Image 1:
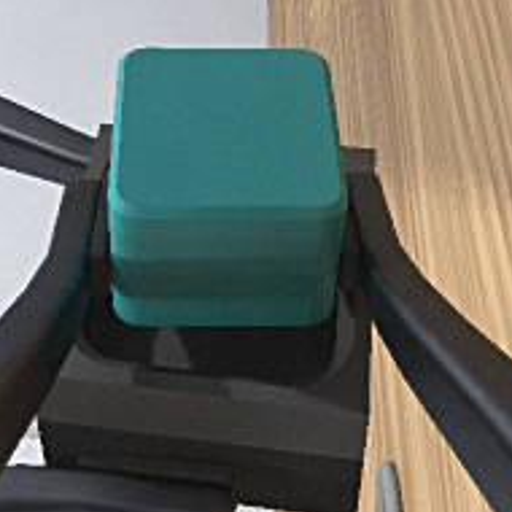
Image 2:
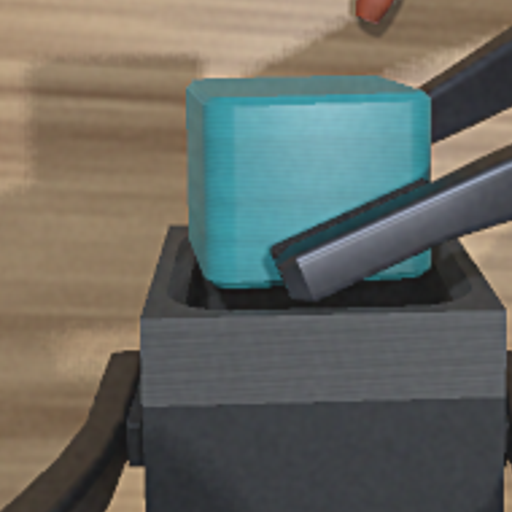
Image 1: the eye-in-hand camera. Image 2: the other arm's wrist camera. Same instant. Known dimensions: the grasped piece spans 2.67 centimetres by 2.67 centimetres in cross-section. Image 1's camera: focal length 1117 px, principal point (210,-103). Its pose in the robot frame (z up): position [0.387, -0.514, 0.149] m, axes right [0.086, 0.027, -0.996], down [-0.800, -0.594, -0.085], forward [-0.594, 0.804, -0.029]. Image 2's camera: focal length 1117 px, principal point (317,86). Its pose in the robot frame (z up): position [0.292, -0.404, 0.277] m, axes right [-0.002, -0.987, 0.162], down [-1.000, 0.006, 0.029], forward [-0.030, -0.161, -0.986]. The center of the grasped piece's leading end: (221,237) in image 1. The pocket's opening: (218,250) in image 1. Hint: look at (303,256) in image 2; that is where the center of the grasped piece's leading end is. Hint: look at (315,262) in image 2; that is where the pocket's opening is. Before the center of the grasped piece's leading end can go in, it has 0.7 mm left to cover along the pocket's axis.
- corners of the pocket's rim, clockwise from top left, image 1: (122,146), (345,168), (335,377), (70,345)
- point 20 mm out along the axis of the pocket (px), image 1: (216,142)
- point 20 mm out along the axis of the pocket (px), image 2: (314,103)
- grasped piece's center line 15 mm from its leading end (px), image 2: (302,137)
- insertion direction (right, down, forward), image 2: [0.01, 0.99, 0.13]
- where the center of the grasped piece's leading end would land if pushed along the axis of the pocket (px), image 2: (303,262)
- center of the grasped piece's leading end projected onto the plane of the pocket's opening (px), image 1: (221,240)
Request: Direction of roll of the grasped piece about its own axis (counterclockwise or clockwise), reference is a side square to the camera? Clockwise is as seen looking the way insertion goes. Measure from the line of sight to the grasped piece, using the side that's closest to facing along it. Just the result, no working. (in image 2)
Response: counterclockwise
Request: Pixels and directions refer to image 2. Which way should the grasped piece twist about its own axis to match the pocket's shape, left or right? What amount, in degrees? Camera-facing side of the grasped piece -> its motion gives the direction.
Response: 8.7° left
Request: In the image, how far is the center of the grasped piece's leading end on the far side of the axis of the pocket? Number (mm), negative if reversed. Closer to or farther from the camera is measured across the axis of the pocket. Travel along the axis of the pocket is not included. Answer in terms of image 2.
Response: 0.1
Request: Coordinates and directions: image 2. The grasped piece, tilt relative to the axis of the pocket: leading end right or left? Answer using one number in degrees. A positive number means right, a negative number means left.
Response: 0.0
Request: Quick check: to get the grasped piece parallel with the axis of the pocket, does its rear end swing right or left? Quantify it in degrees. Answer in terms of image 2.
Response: 0.0°
